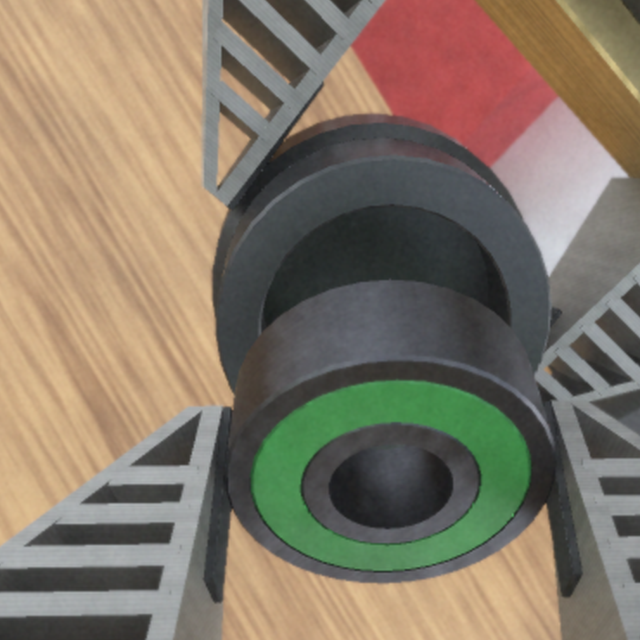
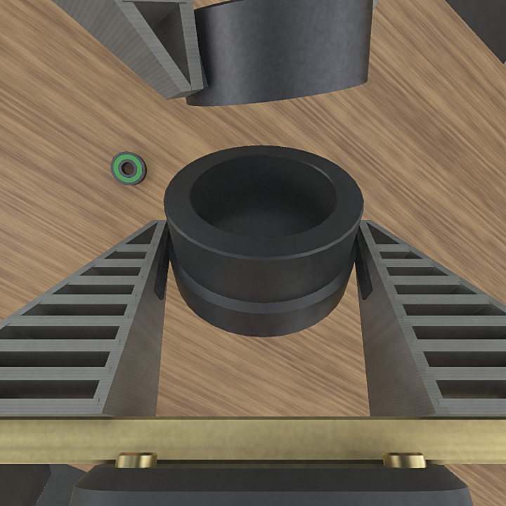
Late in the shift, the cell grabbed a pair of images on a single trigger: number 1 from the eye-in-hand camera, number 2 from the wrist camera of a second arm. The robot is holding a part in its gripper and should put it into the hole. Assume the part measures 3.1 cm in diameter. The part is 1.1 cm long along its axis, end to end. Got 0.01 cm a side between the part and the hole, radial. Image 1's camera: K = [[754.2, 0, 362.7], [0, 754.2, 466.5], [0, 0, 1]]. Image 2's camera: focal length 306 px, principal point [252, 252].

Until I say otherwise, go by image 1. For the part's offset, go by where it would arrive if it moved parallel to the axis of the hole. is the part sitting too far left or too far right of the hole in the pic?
too far left
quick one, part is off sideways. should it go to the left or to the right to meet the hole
to the right
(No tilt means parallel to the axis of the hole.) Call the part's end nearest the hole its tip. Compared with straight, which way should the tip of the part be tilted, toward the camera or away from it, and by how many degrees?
Away from the camera, 12.5°
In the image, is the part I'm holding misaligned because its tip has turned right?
Yes
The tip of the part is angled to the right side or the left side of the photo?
It is angled to the right side.
